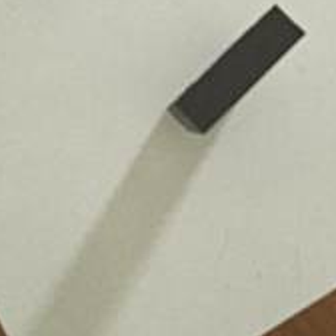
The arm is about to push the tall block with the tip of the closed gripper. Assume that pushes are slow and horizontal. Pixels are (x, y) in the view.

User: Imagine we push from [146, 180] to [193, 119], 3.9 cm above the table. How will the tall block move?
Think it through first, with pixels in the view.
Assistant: In the view, it goes mostly up.
The center of mass is at [225, 77].
The push's line passes through the center of mass.
Pushing up, through the center of mass, slides it with almost no turn.
Answer: It slides along with almost no turn.
